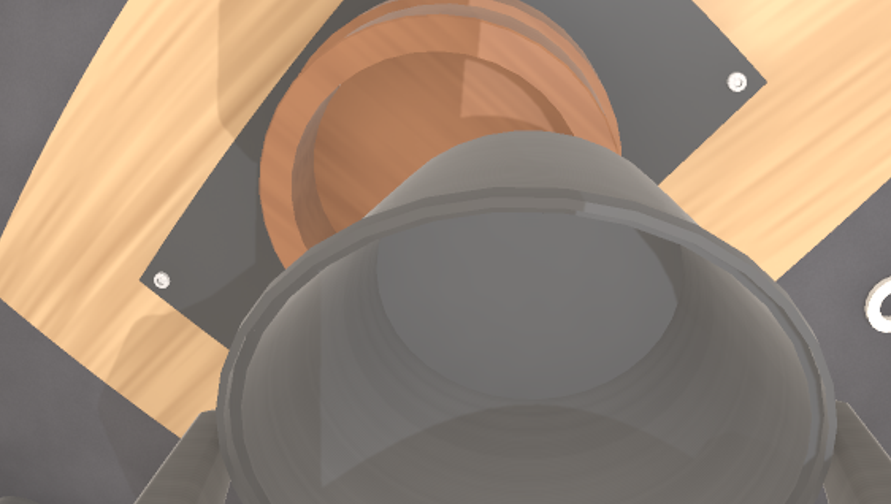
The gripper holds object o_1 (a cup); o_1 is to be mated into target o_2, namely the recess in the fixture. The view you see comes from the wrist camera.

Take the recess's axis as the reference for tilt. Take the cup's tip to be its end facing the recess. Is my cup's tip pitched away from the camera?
No.
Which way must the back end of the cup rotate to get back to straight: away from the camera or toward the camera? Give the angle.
Toward the camera, 6.0°
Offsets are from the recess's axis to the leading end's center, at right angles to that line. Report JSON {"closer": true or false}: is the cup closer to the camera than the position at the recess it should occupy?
{"closer": false}
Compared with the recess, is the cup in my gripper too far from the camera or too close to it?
It's too far from the camera.
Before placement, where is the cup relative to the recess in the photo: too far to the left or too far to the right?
It's too far to the right.
